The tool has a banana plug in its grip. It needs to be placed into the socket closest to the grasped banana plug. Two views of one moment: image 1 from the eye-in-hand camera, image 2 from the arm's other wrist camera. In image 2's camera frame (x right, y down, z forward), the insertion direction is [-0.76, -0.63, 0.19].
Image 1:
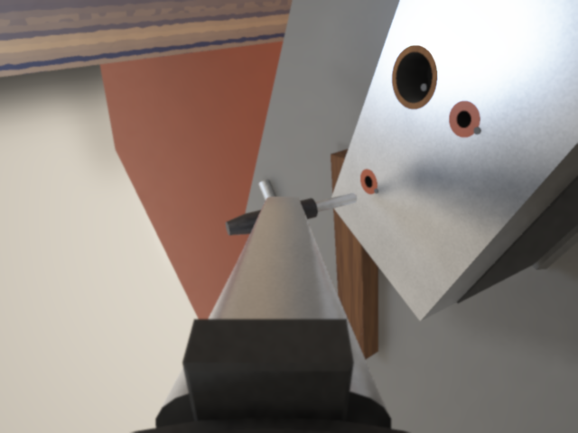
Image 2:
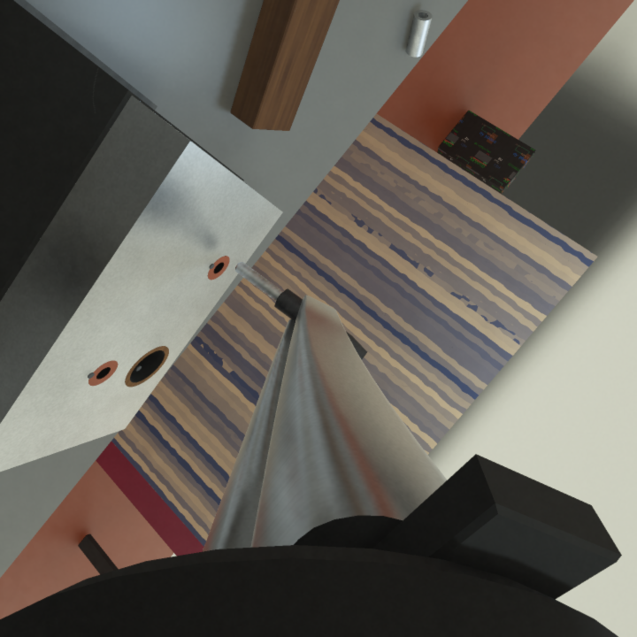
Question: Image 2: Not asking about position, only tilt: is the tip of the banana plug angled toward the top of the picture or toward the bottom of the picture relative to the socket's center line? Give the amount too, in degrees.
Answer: Down, 3°
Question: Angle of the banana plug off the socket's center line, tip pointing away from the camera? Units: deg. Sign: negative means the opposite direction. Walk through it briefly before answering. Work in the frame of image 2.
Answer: If it were straight, the banana plug would be seen about 66° from end-on
It's seen about 71° from end-on
Its rear end leans 71 - 66 = 5° further from the camera, so its tip points nearer to the camera
So: -5
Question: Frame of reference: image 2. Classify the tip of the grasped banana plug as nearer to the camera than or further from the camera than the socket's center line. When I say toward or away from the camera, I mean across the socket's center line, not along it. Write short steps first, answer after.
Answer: Image 2: tip at (237, 265), socket at (218, 267)
Image 1: tip at (355, 197), socket at (368, 181)
Let g be the gap along the axis, d the offset away from image 2's camera, and s the offset downward in image 2
s ≈ -4.6 mm
In image 2 it looks 4.1 mm out along the axis: 0.9 g + 0.43 d + 0.01 s = 4.1
In image 1 it looks 4.4 mm across the axis (down is positive): -0.89 d - 0.45 s = 4.4
Solving: g = 5.9 mm, d = -2.6 mm
So: Nearer
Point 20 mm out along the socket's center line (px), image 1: (325, 194)
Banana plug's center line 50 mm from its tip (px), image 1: (228, 228)
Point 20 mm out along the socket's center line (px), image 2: (262, 304)
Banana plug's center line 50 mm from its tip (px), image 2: (362, 357)
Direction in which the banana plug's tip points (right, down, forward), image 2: [-0.80, -0.59, 0.11]
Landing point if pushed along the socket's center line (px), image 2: (225, 255)
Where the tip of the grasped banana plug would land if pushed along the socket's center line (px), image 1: (367, 193)
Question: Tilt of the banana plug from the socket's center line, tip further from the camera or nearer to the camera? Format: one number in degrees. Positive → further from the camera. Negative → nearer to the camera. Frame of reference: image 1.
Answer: -5
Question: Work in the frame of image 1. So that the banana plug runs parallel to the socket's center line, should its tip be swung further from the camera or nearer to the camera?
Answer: Further
